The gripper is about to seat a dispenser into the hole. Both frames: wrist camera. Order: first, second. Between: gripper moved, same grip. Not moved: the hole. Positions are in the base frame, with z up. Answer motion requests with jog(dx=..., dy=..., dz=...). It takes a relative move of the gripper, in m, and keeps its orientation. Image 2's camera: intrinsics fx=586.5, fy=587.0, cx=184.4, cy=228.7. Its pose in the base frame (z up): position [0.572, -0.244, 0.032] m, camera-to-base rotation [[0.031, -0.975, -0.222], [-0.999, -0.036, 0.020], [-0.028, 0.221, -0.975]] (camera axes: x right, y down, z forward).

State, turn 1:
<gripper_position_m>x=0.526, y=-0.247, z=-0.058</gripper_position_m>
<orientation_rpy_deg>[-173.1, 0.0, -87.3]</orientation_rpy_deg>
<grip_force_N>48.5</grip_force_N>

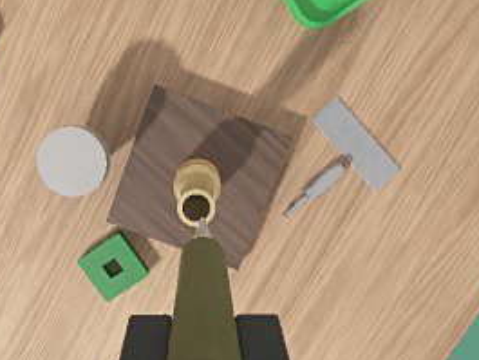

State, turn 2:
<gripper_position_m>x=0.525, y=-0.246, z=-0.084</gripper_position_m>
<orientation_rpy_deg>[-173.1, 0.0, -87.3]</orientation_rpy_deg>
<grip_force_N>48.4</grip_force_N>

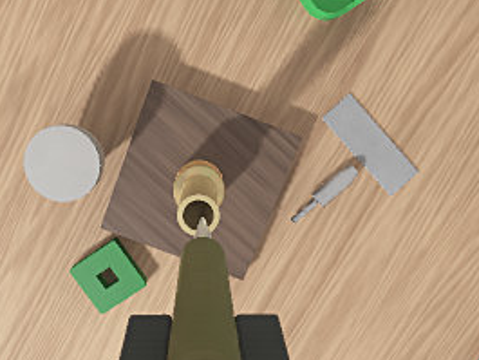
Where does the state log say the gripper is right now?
x=0.525, y=-0.246, z=-0.084

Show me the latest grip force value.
48.4 N

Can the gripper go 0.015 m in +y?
jog(dx=0.000, dy=0.015, dz=0.000)

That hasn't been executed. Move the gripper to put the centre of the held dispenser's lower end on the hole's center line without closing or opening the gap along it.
jog(dx=-0.001, dy=0.002, dz=0.000)

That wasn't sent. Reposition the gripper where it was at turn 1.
jog(dx=0.001, dy=-0.001, dz=0.026)
